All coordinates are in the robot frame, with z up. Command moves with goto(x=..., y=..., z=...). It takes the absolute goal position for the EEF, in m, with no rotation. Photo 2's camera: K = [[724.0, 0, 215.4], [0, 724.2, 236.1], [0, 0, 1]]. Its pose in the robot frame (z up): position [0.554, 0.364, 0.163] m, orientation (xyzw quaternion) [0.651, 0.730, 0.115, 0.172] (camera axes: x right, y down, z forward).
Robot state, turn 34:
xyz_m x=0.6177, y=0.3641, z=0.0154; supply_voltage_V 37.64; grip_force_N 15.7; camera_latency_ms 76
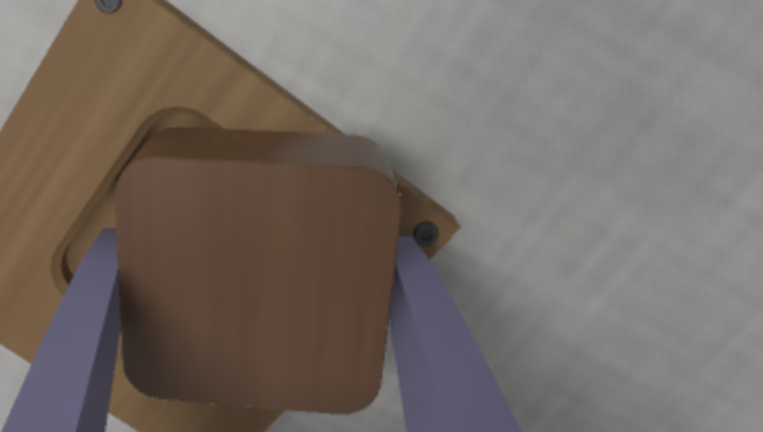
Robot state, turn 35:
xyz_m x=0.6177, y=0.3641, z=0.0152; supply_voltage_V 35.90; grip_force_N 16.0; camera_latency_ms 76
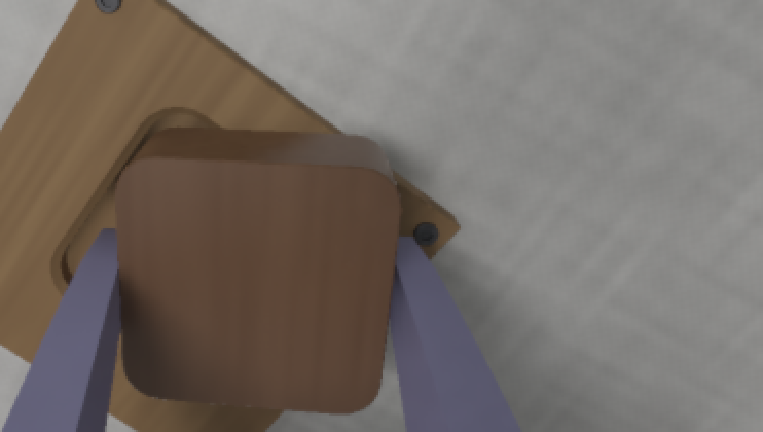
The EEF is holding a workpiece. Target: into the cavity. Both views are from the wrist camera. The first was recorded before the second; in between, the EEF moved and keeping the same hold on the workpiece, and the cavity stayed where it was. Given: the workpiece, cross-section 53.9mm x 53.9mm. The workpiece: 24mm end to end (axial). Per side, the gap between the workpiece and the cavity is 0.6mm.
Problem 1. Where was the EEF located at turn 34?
x=0.6177, y=0.3641, z=0.0154
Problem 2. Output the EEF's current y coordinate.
0.3641
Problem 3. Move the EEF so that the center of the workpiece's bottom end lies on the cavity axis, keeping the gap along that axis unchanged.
goto(x=0.6251, y=0.3504, z=0.0152)
